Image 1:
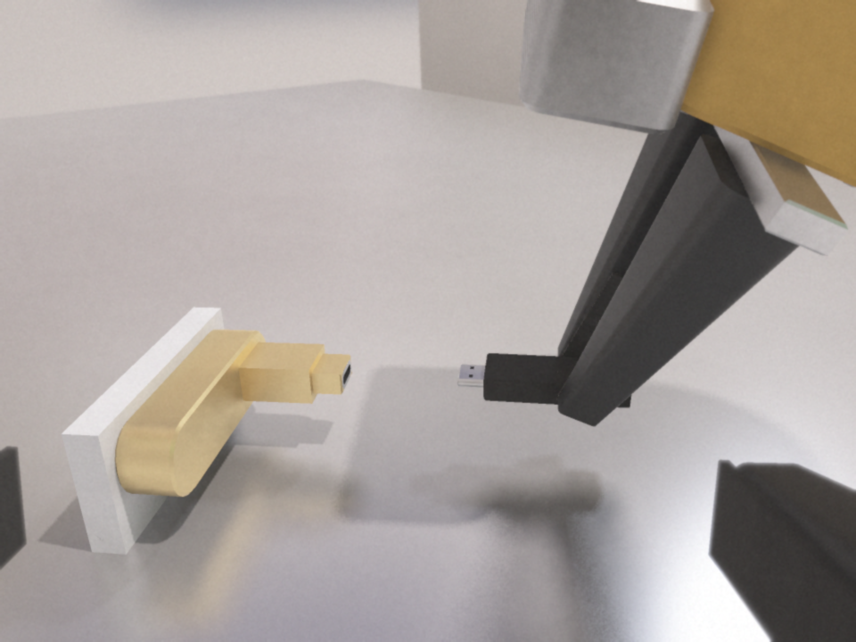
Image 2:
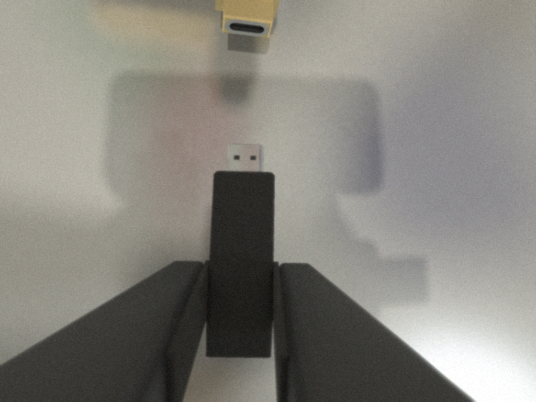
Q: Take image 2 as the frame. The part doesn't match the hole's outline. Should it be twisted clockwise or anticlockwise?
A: clockwise
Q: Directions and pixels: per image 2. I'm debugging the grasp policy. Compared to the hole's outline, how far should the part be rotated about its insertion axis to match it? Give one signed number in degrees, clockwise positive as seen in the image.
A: 9°
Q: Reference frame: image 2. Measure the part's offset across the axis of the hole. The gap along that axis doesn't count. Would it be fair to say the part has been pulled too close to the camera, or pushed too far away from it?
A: pulled
